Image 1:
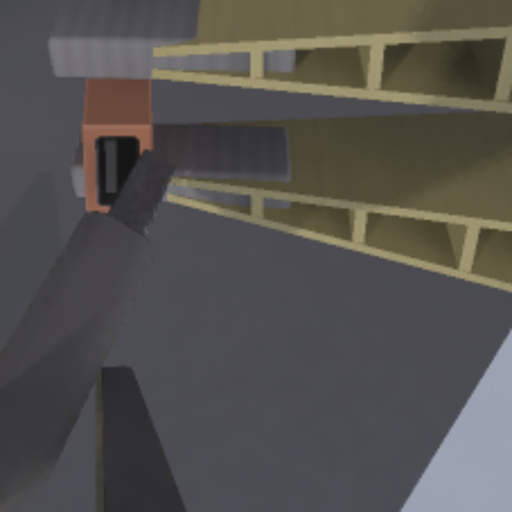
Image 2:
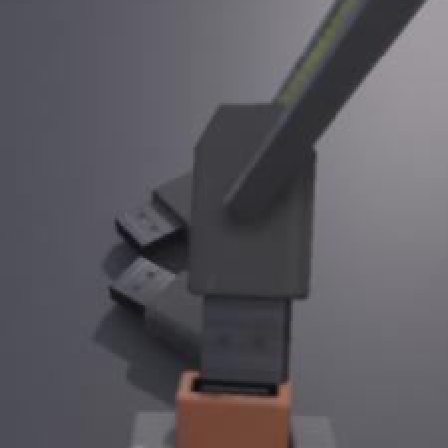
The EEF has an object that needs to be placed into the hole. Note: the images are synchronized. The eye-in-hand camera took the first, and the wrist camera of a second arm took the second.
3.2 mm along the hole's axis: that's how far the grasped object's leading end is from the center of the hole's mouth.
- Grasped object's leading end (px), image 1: x=149, y=184
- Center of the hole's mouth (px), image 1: x=117, y=172
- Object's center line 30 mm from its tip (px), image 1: x=26, y=414
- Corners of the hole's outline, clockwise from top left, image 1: x=97, y=137, x=137, y=137, x=136, y=205, x=99, y=204
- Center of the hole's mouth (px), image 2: x=234, y=387
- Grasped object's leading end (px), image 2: x=243, y=381
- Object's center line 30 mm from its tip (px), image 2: x=254, y=170
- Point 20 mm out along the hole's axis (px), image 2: x=239, y=260
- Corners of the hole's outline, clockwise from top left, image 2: x=194, y=376, x=278, y=381, x=277, y=398, x=190, y=392
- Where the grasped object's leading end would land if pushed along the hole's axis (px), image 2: x=242, y=401
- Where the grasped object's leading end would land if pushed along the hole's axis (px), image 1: x=149, y=164
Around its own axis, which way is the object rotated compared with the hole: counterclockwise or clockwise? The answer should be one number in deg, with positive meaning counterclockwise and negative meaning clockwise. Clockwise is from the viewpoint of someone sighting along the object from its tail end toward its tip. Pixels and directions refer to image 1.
-14
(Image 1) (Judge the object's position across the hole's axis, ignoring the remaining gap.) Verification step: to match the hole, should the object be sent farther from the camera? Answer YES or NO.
YES
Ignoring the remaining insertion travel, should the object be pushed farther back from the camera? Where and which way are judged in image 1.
Yes.
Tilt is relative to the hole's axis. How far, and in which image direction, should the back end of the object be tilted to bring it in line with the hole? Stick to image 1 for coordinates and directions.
24° to the right
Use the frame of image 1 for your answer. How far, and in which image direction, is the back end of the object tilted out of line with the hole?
24° to the left
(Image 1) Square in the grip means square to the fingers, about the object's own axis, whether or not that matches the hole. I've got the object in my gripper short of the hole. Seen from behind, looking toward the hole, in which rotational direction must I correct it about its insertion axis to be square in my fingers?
Counter-clockwise
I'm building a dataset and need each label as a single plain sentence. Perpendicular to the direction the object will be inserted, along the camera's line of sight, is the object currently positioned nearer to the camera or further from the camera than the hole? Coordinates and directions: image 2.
It is positioned nearer to the camera.
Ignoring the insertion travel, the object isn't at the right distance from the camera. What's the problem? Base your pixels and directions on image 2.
It's too close to the camera.
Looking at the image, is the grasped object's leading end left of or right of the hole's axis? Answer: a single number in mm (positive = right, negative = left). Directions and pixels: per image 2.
1
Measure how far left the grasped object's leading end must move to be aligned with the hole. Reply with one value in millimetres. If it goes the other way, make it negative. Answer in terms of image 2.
1
